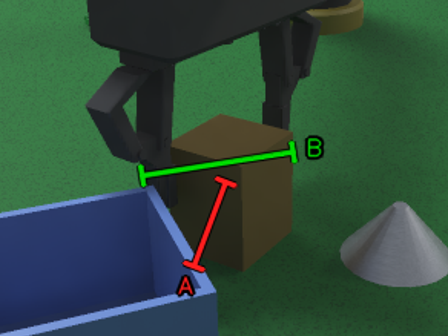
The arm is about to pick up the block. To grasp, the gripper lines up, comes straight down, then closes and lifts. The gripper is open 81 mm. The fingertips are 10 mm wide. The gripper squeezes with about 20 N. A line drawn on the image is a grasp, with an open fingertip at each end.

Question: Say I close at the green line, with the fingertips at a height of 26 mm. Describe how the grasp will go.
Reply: It slips out as the fingers close.
